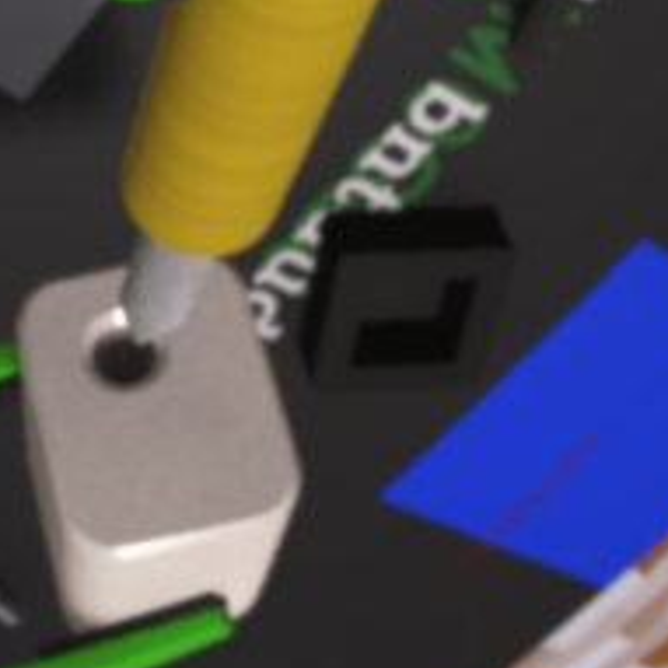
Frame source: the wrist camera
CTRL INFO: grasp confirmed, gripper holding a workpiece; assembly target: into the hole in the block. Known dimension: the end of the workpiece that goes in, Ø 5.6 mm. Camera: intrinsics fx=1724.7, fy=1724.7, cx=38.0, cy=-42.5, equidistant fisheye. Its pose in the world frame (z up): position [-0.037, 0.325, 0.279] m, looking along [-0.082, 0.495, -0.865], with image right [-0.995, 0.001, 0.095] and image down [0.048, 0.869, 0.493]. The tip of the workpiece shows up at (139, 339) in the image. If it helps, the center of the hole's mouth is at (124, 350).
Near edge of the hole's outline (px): (122, 381)
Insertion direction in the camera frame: [0.02, 0.58, 0.82]
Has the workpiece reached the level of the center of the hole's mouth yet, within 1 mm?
No
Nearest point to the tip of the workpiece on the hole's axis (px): (131, 241)
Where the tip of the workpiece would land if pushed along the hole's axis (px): (131, 438)
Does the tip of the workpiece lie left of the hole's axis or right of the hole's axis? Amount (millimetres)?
Right, 1 mm
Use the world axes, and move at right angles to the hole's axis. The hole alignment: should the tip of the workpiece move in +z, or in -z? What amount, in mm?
-z, 8 mm
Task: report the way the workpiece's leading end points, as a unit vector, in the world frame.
[0.05, 0.90, -0.44]
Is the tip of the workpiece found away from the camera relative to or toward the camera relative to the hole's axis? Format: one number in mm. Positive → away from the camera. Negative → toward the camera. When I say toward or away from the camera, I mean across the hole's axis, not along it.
-9
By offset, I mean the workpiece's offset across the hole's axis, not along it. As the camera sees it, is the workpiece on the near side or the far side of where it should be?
the near side
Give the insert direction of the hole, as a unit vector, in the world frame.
[-0.06, 0.90, -0.42]
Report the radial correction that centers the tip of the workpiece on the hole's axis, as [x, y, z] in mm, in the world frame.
[-0.3, -3.8, -8.2]
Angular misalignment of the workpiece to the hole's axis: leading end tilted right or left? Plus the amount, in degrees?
Left, 7 degrees
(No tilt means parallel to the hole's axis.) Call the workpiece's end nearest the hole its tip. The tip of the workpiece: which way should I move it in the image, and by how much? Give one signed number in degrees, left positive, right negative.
-7°
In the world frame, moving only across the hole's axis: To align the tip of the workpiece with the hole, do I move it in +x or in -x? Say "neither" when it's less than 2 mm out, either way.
neither
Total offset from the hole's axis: 9 mm
